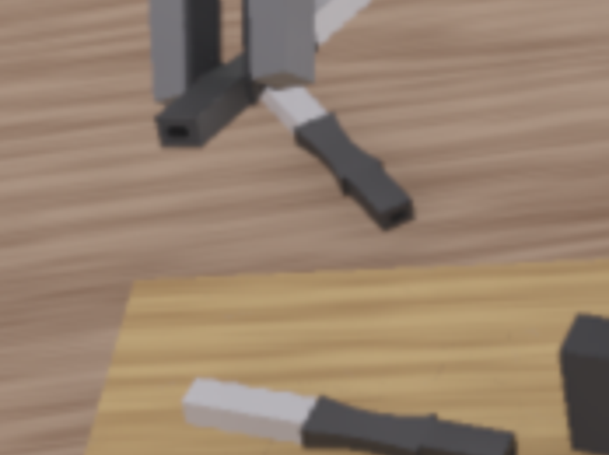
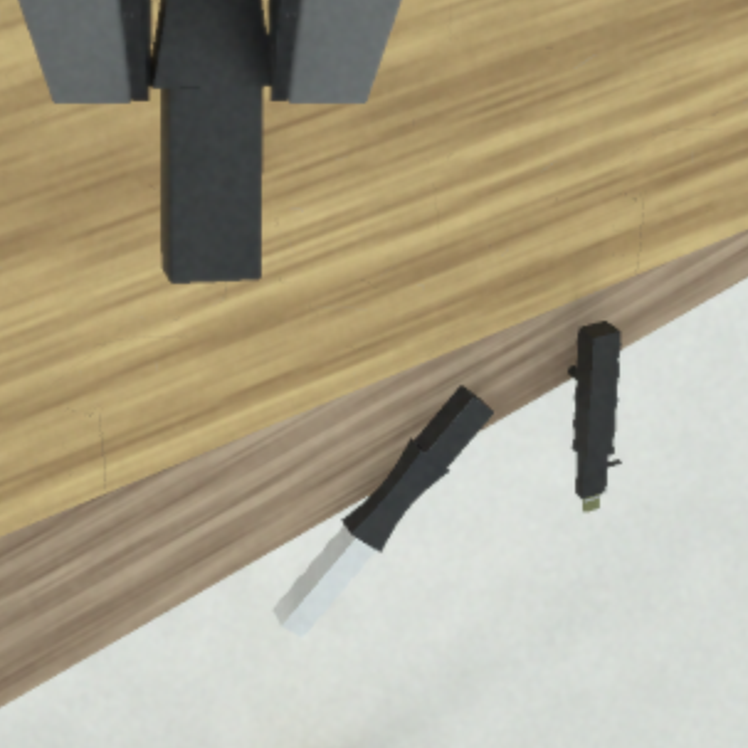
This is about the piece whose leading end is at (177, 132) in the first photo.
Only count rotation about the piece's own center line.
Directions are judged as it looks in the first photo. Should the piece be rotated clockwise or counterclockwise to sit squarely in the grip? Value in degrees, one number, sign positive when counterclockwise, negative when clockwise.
+10.8
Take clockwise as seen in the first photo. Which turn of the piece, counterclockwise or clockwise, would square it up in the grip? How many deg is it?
Counterclockwise, 10.8°
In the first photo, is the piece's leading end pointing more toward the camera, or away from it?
Toward
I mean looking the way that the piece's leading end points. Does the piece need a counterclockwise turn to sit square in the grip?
No
